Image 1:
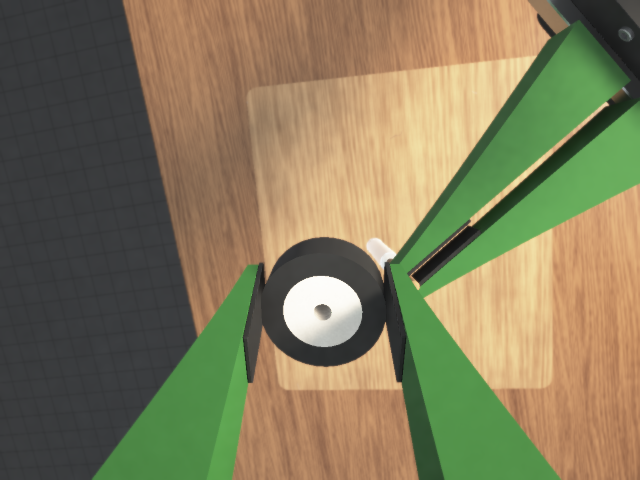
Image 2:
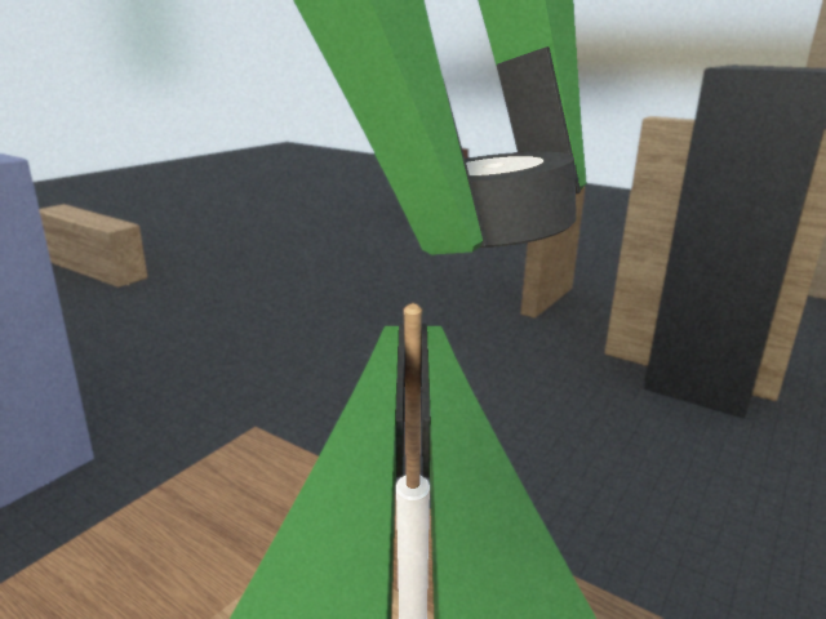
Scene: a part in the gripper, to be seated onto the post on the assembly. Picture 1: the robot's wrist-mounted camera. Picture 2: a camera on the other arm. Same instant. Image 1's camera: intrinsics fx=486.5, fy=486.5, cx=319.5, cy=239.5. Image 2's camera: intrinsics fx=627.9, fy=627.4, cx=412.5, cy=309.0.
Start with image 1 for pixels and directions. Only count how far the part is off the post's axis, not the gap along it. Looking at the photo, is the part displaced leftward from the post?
Yes
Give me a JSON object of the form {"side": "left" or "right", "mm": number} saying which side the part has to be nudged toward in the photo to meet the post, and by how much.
{"side": "right", "mm": 31.1}
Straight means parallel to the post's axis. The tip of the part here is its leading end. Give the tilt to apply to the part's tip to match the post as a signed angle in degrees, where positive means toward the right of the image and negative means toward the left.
-4°
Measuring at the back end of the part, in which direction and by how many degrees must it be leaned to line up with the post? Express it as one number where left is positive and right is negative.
-4°
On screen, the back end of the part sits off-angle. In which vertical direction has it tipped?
Down
